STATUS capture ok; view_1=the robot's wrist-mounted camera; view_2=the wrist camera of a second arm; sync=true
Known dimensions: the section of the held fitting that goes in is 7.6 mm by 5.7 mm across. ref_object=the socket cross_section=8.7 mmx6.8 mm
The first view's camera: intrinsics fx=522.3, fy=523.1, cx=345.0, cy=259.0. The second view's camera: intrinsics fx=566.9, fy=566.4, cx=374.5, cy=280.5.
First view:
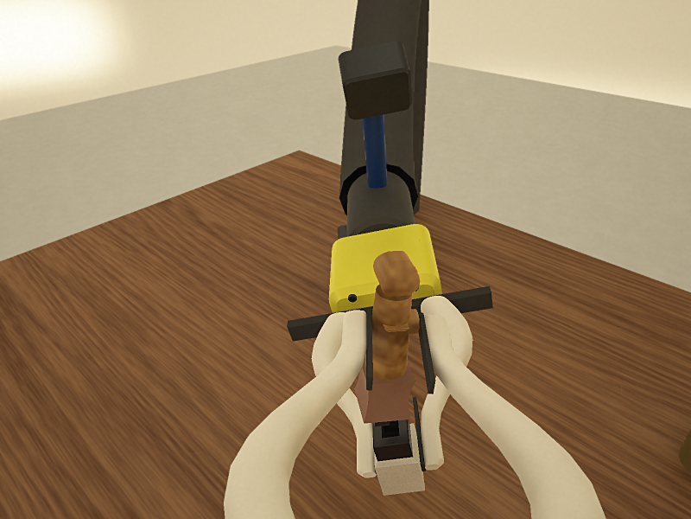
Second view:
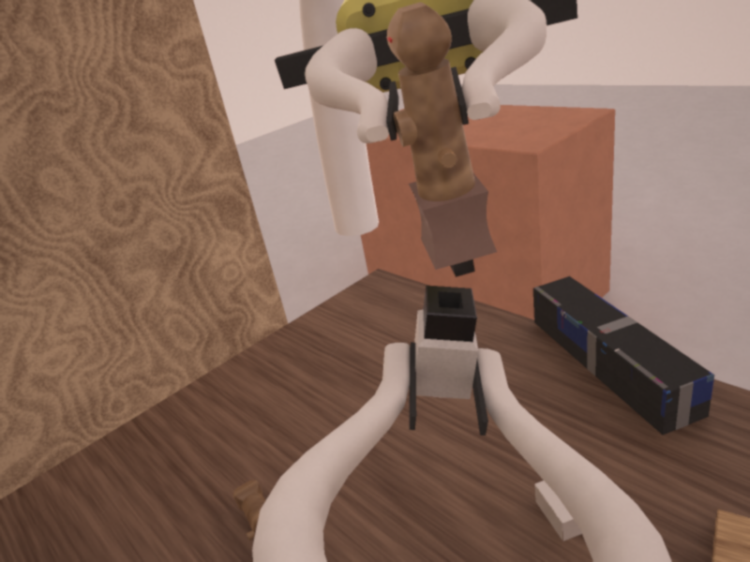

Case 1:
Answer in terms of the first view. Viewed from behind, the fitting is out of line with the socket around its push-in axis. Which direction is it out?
Counterclockwise
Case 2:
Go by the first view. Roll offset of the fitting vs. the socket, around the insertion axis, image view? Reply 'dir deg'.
ccw 11.5
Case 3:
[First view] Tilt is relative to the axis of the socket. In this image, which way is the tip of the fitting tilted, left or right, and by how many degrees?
Left, 16.6 degrees
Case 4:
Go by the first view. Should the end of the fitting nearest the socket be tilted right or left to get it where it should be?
right
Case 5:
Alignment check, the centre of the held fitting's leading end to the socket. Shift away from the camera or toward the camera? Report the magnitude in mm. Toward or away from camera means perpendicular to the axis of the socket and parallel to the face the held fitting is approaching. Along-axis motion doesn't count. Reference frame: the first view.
away, 2.4 mm
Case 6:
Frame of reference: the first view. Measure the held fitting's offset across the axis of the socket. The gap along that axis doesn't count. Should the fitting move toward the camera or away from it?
away
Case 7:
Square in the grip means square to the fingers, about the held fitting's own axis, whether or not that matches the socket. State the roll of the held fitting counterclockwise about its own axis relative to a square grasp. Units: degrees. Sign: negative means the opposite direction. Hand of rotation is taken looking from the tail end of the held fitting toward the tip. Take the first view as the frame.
11.5
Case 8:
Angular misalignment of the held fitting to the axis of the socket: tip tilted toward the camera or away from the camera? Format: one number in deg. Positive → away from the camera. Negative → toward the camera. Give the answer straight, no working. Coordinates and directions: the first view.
-1.4
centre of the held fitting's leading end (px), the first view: (379, 418)
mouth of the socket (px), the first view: (390, 427)
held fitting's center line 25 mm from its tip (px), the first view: (385, 366)
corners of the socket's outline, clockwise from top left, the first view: (381, 420), (398, 417), (399, 435), (381, 438)
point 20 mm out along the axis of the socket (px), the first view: (380, 392)
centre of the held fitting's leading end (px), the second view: (461, 268)
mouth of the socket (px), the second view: (450, 299)
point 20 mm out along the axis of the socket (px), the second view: (458, 237)
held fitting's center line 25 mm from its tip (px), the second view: (446, 189)
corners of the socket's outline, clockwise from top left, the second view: (438, 291), (461, 292), (463, 308), (439, 307)
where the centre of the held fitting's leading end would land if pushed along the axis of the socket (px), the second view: (457, 295)
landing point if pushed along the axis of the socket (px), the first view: (384, 434)
